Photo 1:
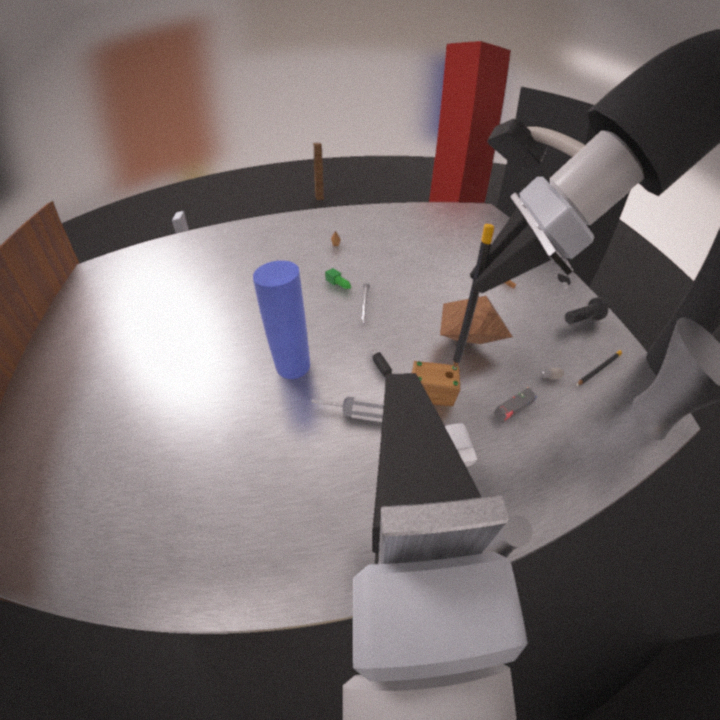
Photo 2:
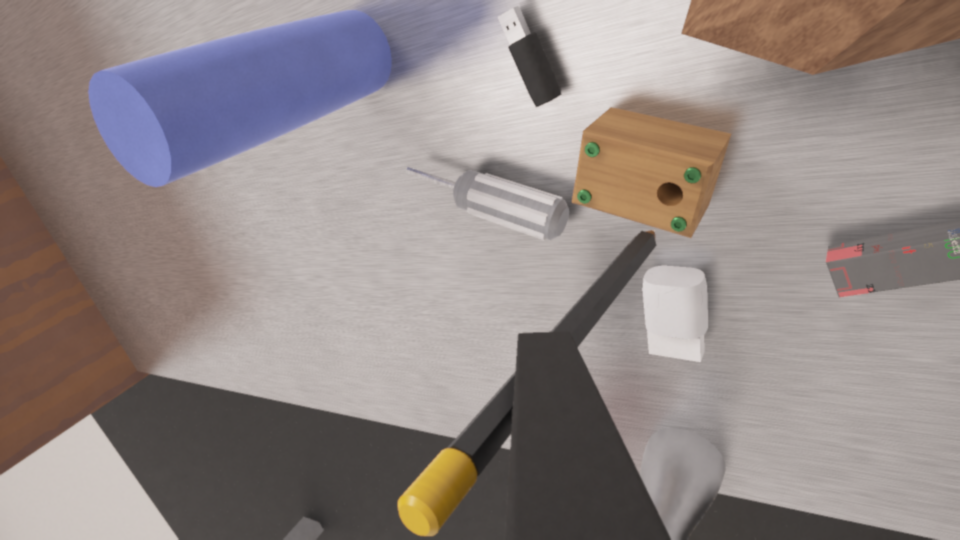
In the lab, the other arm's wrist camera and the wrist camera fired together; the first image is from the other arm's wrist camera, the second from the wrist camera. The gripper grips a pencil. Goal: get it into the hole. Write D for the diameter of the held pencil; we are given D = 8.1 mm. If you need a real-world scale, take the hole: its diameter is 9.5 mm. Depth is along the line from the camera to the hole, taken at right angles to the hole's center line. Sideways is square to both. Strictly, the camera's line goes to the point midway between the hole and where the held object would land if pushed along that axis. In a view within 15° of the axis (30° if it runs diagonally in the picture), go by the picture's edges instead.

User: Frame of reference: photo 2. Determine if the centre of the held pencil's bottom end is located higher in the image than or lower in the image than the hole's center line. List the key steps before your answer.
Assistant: Leading end at (653, 230), hole at (669, 194)
Gap along the axis ≈ 17.2 mm
Pushed straight in, it lands at (667, 210)
Its miss has a component of 16.2 px toward the bottom of the picture
Scale that way ≈ 2.47 px/mm
Offset = 16.2 / 2.47 = 6.6 mm
Answer: lower
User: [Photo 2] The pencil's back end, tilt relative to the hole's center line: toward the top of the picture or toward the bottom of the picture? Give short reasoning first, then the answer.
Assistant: Leading end at (653, 230)
50 mm back along its center line: (605, 289)
If it were straight, that would be at (603, 307)
The difference has a component of 17.3 px toward the top of the picture
At about 2.82 px/mm, that's 17.3 / 2.82 = 6.1 mm
Its back end leans asin(6.1 / 50) = 7° that way, so its leading end points toward the bottom of the picture
Answer: up
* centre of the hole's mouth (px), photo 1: (449, 374)
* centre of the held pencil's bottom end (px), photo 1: (454, 368)
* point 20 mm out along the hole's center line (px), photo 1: (454, 361)
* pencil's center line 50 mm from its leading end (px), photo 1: (466, 326)
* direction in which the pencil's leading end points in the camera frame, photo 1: [-0.02, 0.75, 0.66]
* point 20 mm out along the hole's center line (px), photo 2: (654, 217)
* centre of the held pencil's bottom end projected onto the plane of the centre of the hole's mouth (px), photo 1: (450, 380)
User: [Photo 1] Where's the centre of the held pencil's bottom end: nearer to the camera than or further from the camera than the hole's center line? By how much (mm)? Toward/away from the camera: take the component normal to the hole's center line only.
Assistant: nearer, 6.0 mm
